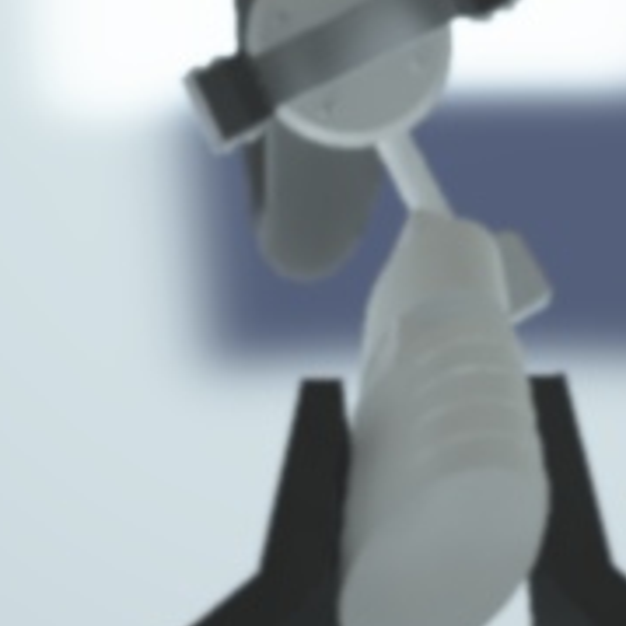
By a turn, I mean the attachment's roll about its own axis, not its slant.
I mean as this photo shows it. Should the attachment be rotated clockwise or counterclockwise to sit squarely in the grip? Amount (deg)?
Counterclockwise, 23 deg
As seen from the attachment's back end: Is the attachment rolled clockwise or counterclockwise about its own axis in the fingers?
Clockwise
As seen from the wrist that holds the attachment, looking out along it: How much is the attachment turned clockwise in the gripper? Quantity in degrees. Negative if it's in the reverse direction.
23
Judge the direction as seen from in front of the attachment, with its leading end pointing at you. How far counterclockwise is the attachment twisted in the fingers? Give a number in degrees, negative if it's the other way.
23
